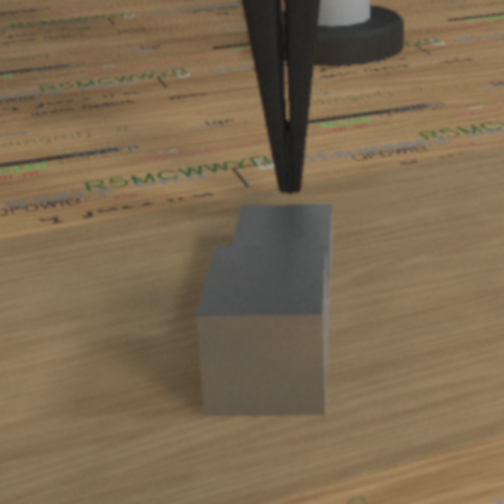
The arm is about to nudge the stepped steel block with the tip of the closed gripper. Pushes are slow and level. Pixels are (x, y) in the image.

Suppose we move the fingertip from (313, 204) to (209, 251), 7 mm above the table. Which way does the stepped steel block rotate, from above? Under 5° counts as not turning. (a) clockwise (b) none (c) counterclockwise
c
